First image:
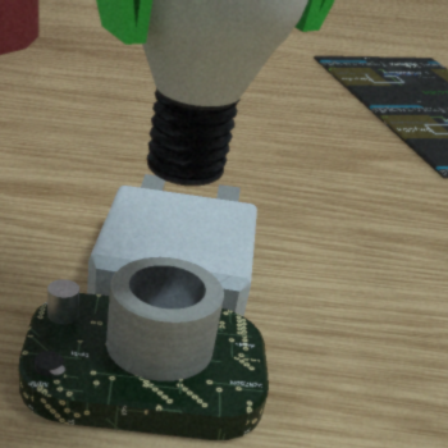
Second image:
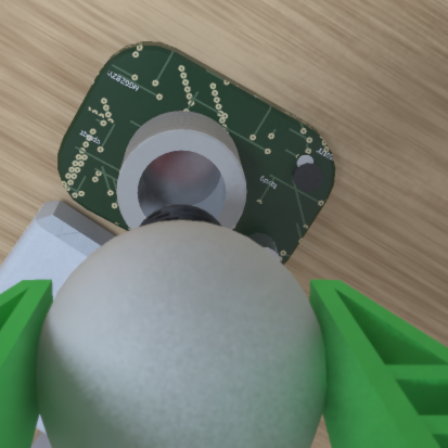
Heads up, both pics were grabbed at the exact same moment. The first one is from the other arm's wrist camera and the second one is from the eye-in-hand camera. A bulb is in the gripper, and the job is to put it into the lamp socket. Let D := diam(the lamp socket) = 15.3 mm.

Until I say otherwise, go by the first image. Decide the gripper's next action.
Tilt the bulb's rear end 2.7° away from the viewer, pivoting on its leading end. Then push it straight in.
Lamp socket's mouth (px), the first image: (167, 286)
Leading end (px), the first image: (185, 167)
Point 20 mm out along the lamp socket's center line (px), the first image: (180, 193)
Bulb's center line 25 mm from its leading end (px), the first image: (210, 14)
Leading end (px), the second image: (180, 250)
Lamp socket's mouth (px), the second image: (181, 193)
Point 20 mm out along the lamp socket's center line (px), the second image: (181, 238)
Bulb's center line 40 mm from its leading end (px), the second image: (181, 425)
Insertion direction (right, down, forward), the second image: [0.00, -0.23, 0.97]
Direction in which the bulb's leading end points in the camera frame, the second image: [0.00, -0.18, 0.98]
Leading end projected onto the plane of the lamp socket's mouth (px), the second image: (180, 191)
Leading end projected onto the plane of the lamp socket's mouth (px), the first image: (168, 286)
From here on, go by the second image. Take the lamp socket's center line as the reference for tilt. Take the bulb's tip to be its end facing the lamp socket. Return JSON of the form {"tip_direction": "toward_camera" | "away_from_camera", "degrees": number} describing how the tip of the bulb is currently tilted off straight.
{"tip_direction": "away_from_camera", "degrees": 3.1}
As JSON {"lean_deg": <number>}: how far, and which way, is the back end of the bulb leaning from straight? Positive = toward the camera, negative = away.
{"lean_deg": 3.1}
